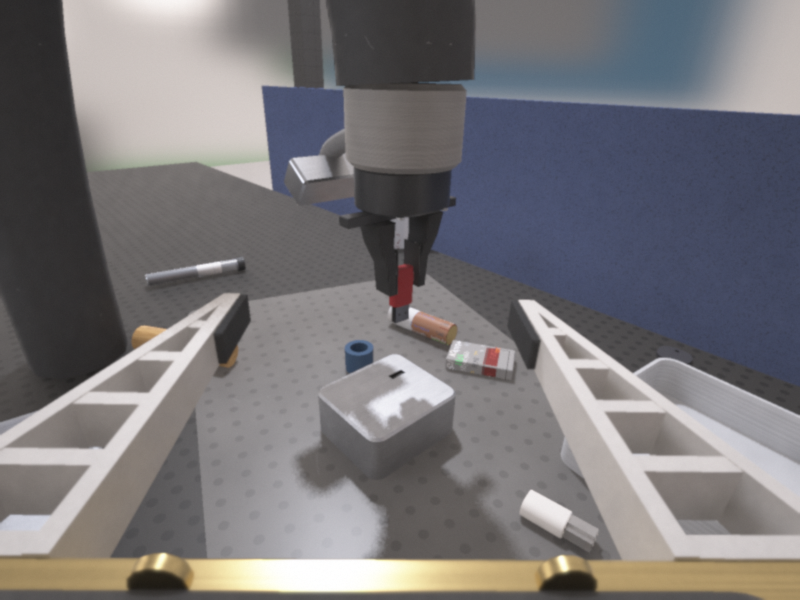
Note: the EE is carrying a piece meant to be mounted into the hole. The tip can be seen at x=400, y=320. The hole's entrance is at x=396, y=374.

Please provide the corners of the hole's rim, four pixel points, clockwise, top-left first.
x=387, y=376, x=401, y=369, x=405, y=372, x=392, y=379

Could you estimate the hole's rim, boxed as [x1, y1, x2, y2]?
[387, 369, 405, 379]

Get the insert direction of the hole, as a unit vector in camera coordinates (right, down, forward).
[-0.02, 0.90, 0.44]

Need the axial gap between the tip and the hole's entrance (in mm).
46.8 mm

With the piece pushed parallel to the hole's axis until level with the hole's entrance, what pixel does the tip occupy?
x=398, y=377

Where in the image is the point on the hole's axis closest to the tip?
x=398, y=317

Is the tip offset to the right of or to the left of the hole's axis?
right

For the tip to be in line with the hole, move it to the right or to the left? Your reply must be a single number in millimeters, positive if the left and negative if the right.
+1.5

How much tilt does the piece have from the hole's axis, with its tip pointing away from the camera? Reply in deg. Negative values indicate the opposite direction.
-4

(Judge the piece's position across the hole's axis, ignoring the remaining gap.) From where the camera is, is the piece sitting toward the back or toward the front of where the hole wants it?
front

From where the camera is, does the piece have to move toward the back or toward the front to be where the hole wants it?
back

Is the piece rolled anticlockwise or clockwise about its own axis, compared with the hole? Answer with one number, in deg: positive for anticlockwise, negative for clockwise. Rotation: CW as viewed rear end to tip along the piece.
-2

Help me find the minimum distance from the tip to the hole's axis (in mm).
3.9 mm
